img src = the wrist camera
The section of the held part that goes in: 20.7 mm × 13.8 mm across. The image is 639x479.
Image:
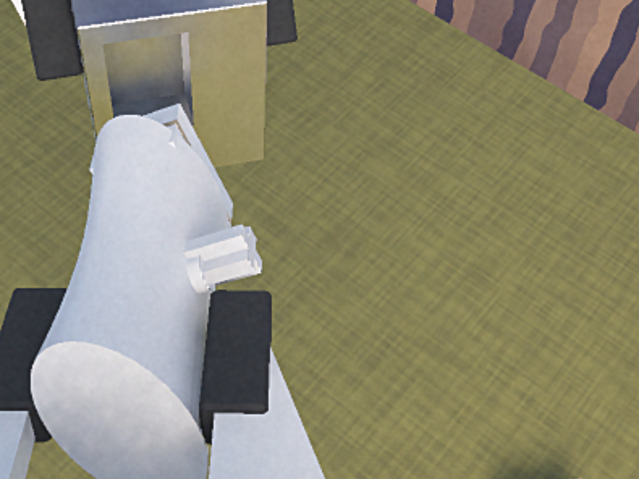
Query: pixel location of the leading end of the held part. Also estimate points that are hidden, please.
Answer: [169, 164]
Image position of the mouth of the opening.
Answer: [150, 87]
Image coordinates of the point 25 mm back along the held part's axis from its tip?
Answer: [151, 264]
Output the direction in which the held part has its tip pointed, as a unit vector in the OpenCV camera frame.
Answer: [0.01, -0.66, 0.75]
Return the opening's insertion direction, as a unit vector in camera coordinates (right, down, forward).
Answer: [-0.25, -0.77, 0.59]
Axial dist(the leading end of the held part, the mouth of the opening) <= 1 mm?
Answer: no
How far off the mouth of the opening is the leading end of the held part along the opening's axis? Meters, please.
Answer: 0.017 m
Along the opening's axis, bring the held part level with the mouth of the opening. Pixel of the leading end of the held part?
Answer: [151, 95]
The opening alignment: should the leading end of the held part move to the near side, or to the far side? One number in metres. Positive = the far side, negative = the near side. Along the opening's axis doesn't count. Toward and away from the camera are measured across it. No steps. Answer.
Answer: -0.002
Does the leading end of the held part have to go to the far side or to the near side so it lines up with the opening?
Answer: near side
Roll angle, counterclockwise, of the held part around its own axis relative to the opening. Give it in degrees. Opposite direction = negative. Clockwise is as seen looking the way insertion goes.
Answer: 22
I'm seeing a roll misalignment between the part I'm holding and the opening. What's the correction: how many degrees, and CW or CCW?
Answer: 22° CW
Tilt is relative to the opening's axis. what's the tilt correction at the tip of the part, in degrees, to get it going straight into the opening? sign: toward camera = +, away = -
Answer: +13°
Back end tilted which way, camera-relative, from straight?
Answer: Toward the camera.
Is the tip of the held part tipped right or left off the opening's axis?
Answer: right
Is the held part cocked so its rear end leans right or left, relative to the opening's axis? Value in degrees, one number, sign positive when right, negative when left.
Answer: -14
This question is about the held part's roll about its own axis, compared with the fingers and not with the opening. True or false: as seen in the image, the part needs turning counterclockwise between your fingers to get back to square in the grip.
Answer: False
